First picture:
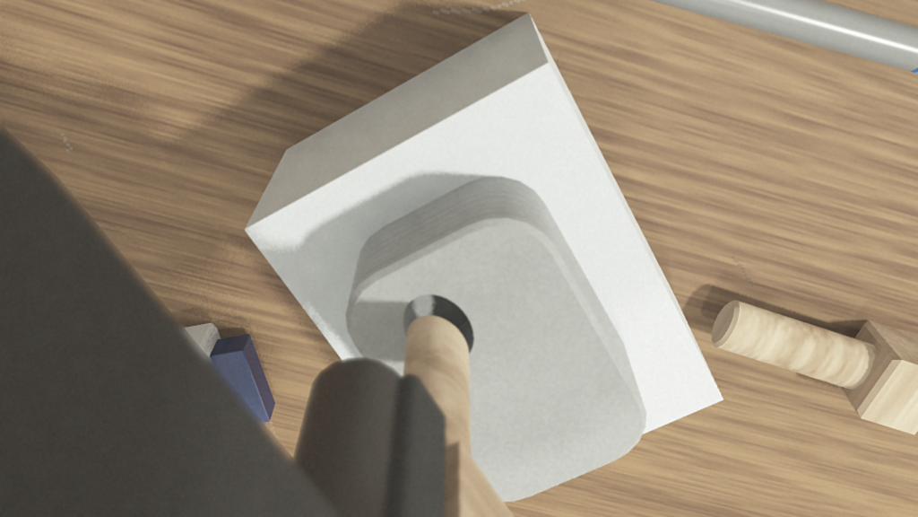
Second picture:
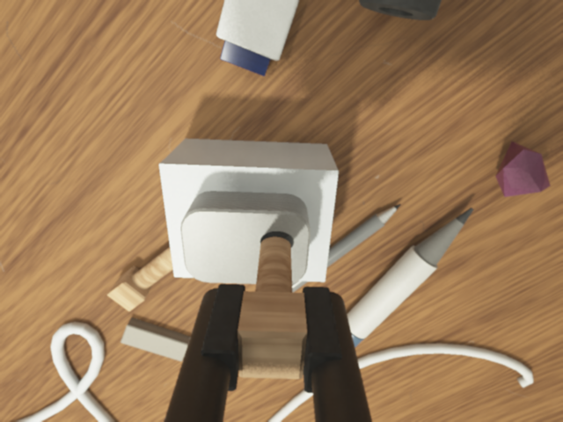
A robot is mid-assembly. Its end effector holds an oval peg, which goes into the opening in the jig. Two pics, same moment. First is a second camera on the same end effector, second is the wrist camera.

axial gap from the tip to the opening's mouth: 2.7 mm
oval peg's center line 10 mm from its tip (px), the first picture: (436, 385)

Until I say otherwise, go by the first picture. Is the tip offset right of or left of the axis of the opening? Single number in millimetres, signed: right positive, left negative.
0.0

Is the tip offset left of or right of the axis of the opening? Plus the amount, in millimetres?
0.0 mm
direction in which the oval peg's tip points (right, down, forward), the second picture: [0.00, -0.45, 0.89]
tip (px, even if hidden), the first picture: (438, 343)
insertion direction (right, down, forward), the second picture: [0.00, -0.45, 0.89]
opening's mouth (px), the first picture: (438, 330)
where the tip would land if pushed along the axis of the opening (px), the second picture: (275, 241)
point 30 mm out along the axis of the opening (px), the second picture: (275, 298)
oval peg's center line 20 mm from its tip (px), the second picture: (274, 280)

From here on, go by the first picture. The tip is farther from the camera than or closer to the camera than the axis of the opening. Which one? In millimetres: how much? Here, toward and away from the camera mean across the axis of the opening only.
0.6 mm farther

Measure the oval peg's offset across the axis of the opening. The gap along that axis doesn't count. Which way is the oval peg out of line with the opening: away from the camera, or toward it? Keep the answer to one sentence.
It is out of line away from the camera.
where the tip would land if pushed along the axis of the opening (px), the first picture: (438, 333)
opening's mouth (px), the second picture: (277, 242)
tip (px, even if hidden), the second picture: (275, 245)
